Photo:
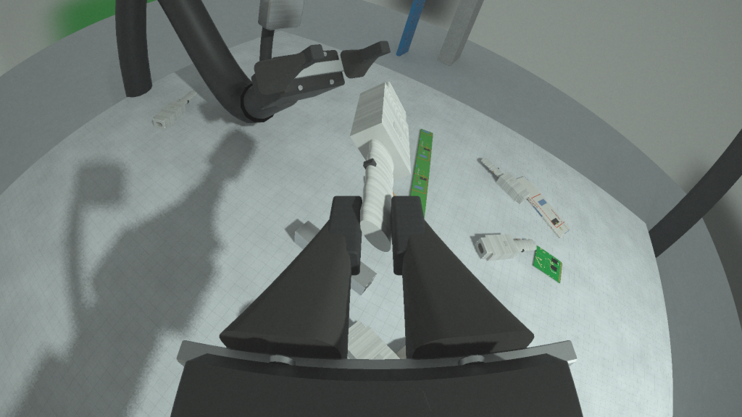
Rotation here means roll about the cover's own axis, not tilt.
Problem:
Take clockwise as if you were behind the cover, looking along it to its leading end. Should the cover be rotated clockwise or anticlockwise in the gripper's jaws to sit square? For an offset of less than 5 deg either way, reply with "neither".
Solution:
Clockwise
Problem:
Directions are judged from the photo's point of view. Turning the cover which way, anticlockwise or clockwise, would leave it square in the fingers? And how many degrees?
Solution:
27 deg clockwise
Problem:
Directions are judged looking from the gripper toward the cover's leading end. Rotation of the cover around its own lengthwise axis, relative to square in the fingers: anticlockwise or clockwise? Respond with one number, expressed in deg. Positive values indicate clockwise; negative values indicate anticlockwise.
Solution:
-27
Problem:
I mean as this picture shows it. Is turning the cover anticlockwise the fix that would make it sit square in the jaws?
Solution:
No
